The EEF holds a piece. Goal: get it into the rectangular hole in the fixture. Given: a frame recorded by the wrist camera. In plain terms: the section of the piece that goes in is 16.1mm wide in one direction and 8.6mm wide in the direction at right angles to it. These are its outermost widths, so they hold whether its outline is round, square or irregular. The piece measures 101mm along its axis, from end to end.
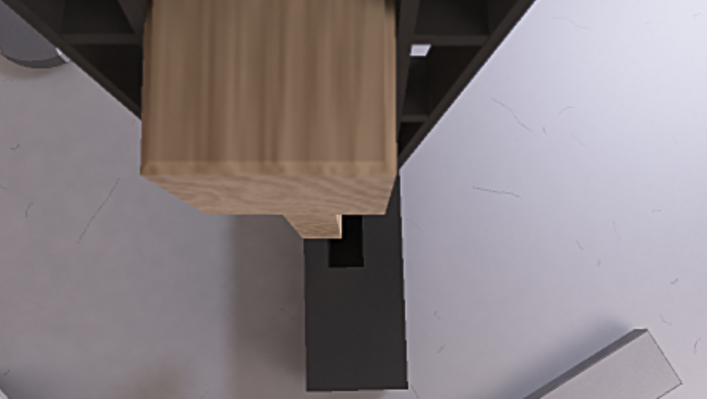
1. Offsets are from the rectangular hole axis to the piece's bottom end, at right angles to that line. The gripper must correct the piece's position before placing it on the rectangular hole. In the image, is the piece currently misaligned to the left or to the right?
To the left
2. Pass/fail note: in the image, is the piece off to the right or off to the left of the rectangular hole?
Off to the left
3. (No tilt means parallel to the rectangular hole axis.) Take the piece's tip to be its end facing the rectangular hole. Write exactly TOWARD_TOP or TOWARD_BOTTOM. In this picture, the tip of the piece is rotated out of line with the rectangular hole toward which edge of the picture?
TOWARD_TOP
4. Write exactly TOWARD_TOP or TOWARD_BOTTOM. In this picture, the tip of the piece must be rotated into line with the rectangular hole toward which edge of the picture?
TOWARD_BOTTOM
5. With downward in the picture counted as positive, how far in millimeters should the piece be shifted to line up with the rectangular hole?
+2 mm
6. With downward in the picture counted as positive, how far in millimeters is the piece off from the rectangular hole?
-2 mm
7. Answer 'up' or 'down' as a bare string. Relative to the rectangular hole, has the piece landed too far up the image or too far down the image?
up
